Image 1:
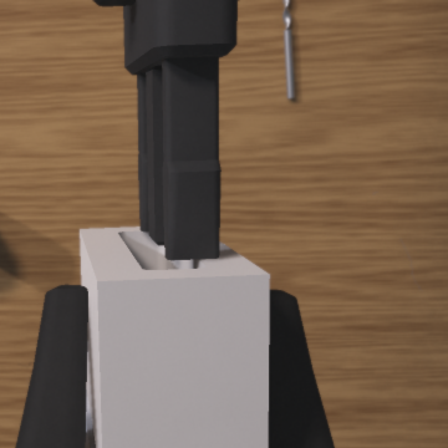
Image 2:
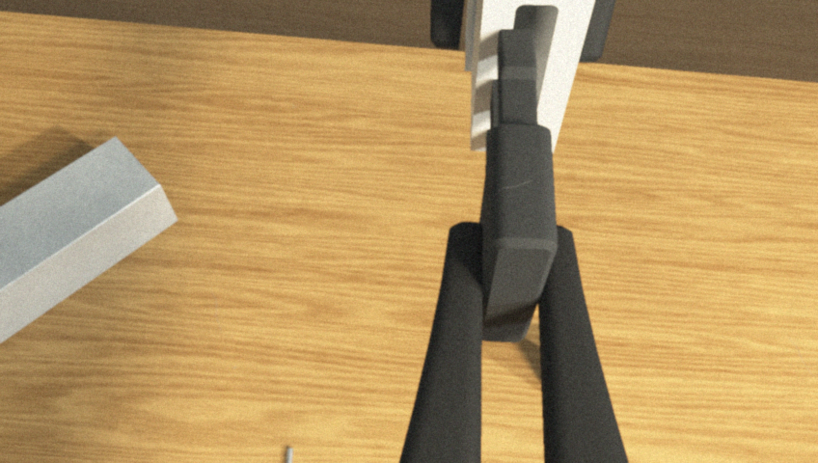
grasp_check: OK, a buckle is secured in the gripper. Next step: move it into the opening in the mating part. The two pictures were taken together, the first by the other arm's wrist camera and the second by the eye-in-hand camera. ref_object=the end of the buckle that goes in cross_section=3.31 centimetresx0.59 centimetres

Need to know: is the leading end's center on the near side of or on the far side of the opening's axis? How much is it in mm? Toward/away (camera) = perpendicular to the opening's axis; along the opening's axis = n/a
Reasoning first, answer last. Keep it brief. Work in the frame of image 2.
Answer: Image 2: leading end at (507, 90), opening at (524, 78)
Image 1: leading end at (174, 242), opening at (155, 247)
Let g be the gap along the axis, d the offset away from image 2's camera, and s the offset to the right in image 2
s ≈ -3.2 mm
In image 2 it looks 1.8 mm out along the axis: 0.74 g + 0.67 d + 0.01 s = 1.8
In image 1 it looks 0.6 mm out along the axis: 0.99 g + 0.14 d - 0.04 s = 0.6
Solving: g = 0.1 mm, d = 2.6 mm
=> 2.6 mm to the far side
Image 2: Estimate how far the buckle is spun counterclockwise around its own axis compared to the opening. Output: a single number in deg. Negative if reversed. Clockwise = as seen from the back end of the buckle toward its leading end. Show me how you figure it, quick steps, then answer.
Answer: Across its leading end, its midline runs from (491, 89) to (523, 90)
Matched to the opening, that would run from (491, 89) to (523, 90)
So it's rolled about 0°
=> 0
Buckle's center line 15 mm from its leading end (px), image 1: (173, 122)
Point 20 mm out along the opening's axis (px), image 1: (152, 82)
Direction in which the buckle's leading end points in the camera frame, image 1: [0.04, 0.98, 0.20]
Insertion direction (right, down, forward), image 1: [0.04, 0.98, 0.20]
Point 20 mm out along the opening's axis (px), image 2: (527, 170)
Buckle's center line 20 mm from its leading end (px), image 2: (509, 180)
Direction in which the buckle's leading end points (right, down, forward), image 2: [0.06, -0.87, 0.49]
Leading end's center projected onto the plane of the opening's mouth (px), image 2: (507, 89)
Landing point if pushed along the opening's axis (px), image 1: (174, 243)
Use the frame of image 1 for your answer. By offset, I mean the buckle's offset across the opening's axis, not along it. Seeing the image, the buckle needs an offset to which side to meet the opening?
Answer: The left
